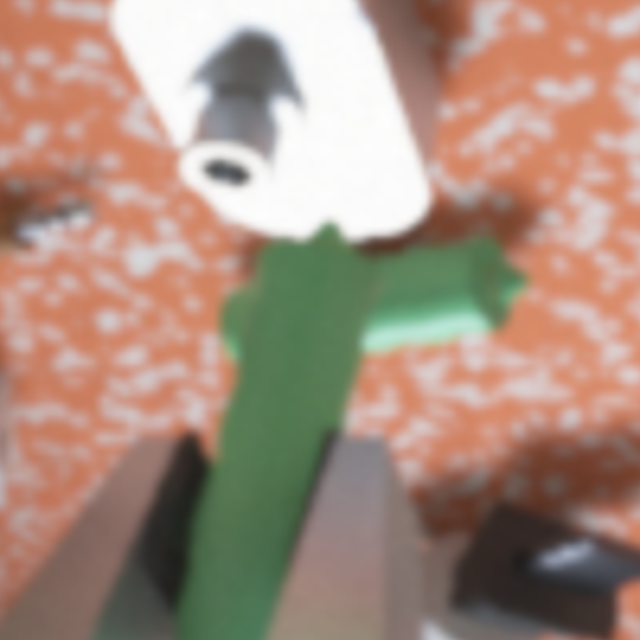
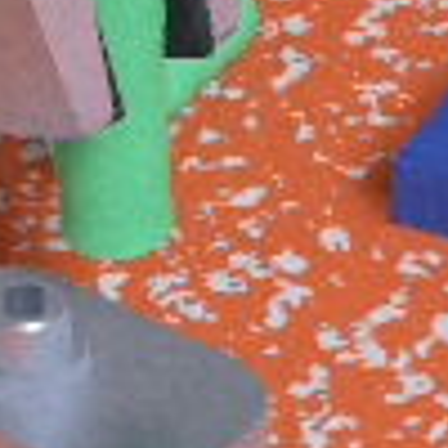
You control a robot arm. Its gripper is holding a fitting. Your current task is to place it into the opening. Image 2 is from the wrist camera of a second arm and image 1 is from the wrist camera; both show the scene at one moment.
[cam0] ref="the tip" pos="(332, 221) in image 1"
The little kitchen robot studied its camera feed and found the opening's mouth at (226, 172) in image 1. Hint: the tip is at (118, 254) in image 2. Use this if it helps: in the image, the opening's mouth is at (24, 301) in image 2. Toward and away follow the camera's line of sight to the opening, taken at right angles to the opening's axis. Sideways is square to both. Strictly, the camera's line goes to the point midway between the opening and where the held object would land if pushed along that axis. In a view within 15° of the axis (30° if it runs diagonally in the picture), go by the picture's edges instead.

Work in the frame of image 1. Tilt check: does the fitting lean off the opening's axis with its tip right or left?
Right

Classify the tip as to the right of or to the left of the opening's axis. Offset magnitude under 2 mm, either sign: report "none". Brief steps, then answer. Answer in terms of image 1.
Tip at (332, 221), opening at (226, 172)
Gap along the axis ≈ 2.7 mm
Pushed straight in, it lands at (336, 199)
Its miss has a component of 113.2 px right
Scale that way ≈ 9.38 px/mm
Offset = 113.2 / 9.38 = 12.1 mm
Answer: Right

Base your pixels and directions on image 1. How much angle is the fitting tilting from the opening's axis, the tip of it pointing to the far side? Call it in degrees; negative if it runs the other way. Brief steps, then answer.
Tip at (332, 221)
30 mm back along its center line: (268, 496)
If it were straight, that would be at (284, 488)
The difference has a component of 13.2 px to the far side
At about 3.65 px/mm, that's 13.2 / 3.65 = 3.6 mm
Its tail end leans asin(3.6 / 30) = 7° that way, so its tip points to the near side
Answer: -7

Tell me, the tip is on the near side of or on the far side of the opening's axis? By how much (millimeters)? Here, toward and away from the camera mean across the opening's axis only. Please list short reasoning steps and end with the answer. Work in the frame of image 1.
Image 1: tip at (332, 221), opening at (226, 172)
Image 2: tip at (118, 254), opening at (24, 301)
Let g be the gap along the axis, d the offset away from image 1's camera, and s the offset to the right in image 1
s ≈ 12.1 mm
In image 1 it looks 2.3 mm out along the axis: 0.85 g + 0.53 d - 0.02 s = 2.3
In image 2 it looks 4.1 mm out along the axis: 0.81 g - 0.56 d + 0.2 s = 4.1
Solving: g = 2.6 mm, d = 0.7 mm
Answer: Far side, 0.7 mm
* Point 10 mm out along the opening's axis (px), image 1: (206, 255)
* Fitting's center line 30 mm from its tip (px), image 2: (104, 44)
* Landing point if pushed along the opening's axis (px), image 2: (120, 273)

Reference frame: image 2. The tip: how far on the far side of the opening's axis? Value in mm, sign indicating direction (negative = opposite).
3.7

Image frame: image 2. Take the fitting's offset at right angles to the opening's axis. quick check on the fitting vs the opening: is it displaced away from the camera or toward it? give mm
away from the camera, 3.7 mm
